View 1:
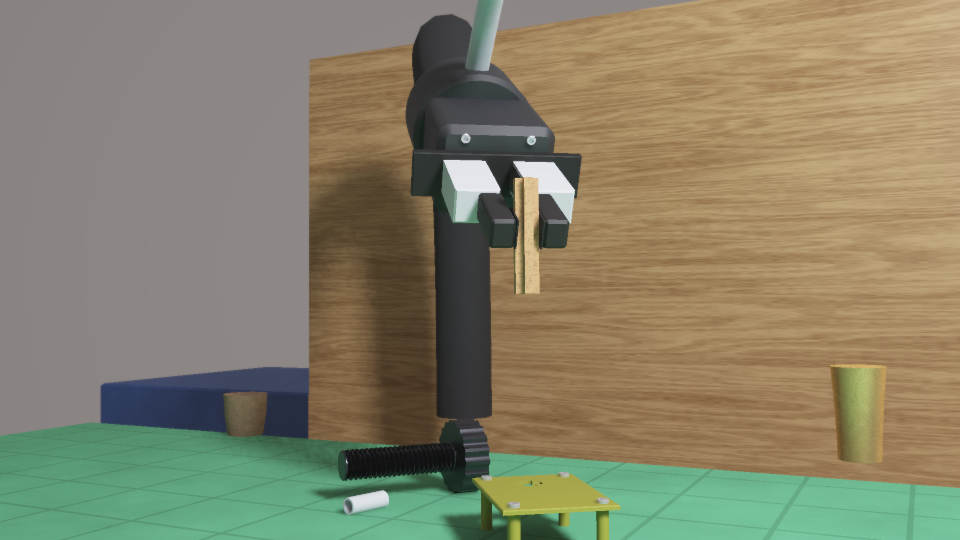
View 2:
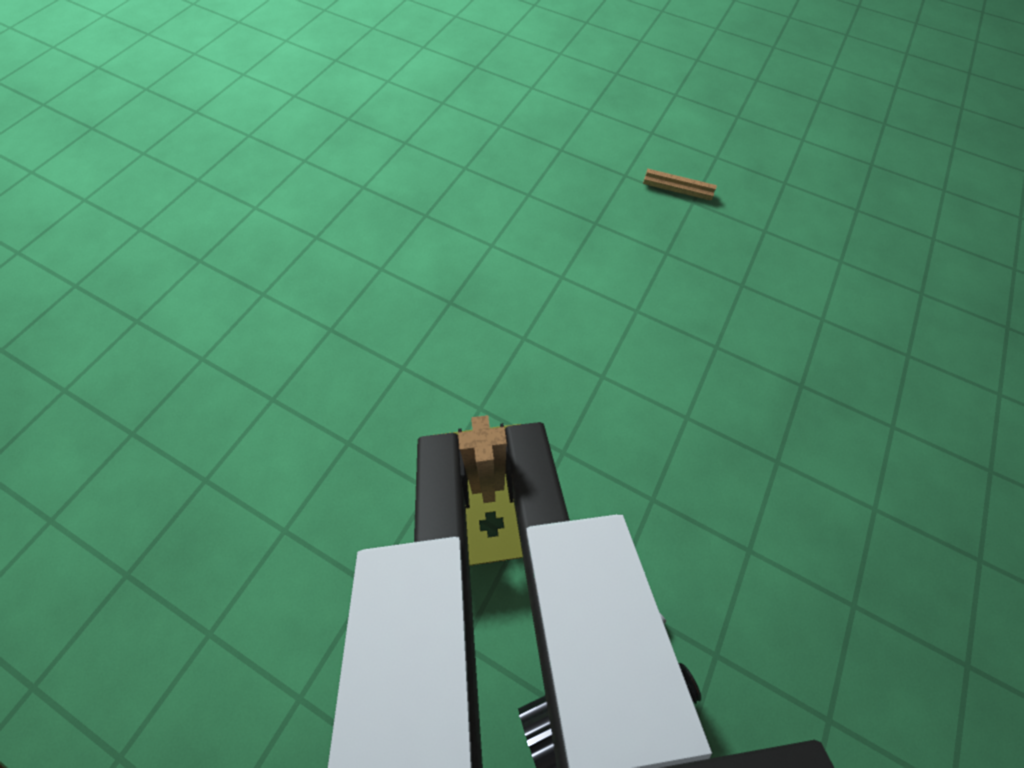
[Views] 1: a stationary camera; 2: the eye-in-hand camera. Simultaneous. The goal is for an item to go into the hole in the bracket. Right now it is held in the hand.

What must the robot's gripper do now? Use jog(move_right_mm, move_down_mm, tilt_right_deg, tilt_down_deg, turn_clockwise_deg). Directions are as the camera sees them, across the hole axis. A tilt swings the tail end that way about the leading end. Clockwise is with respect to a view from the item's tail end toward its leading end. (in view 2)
jog(-0.1, 0.6, 0, 0, 0)
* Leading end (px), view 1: (526, 293)
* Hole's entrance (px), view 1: (528, 483)
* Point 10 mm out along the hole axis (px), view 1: (527, 460)
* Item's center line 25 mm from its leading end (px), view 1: (526, 237)
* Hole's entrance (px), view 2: (491, 524)
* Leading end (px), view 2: (487, 486)
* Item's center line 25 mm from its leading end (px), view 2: (485, 466)
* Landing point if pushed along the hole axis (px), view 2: (491, 522)
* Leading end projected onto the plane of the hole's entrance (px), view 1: (528, 483)
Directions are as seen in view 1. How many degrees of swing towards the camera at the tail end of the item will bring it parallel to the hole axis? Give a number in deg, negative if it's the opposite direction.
0
